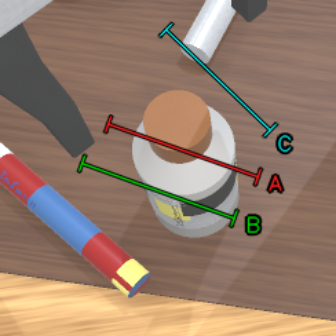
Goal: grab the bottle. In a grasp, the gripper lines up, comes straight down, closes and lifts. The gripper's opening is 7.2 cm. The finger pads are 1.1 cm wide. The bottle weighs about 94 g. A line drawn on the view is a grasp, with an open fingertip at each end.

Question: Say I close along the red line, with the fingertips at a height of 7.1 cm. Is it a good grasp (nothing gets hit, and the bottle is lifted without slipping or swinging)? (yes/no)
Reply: yes
